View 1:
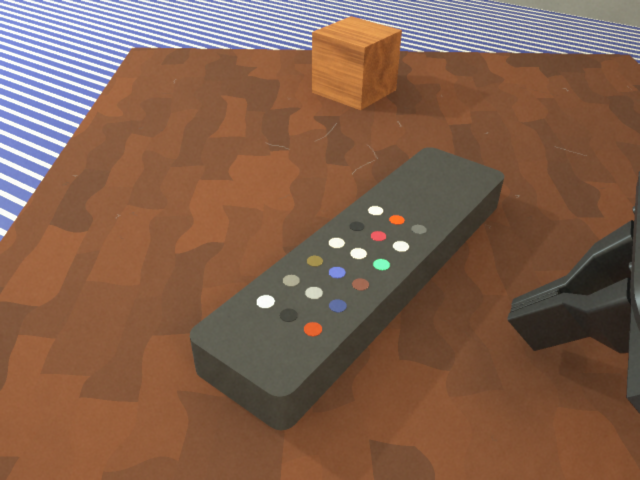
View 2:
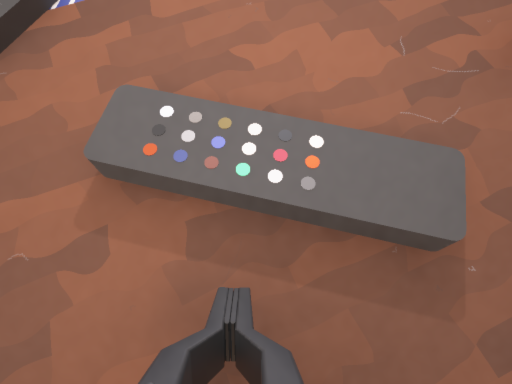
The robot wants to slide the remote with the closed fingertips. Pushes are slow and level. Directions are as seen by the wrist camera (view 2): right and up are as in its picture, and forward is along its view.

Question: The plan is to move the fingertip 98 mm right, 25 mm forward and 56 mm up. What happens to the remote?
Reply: It slides, and turns counterclockwise by about 20° (seen from above).

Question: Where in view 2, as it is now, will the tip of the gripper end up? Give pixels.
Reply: [431, 176]

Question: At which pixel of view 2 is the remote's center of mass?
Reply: [271, 163]
